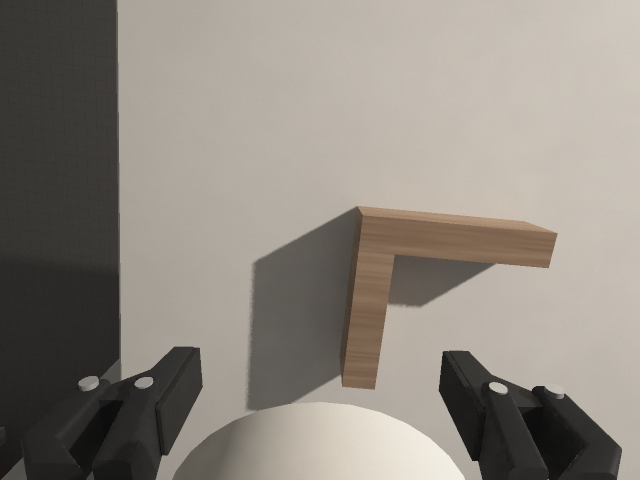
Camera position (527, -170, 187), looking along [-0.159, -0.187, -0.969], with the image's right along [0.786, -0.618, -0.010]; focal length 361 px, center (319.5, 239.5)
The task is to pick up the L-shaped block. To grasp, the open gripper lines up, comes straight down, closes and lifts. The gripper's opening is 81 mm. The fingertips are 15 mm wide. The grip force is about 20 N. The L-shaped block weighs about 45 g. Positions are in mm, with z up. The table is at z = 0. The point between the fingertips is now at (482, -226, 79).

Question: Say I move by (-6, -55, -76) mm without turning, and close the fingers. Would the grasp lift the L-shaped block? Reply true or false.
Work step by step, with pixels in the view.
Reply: Open fingertips: (303, 361) and (443, 363)
Their height above the table: 3 mm
Way in: clear.
The fingers overlap it by 25 mm from their tips.
Width at the pads: 16 mm
Once gripped, the pads press on it head-on.
Weight: about 45 g
Center of mass: (408, 270), 62 mm horizontally from the middle of where it's gripped
The pads can hold that.
Answer: true
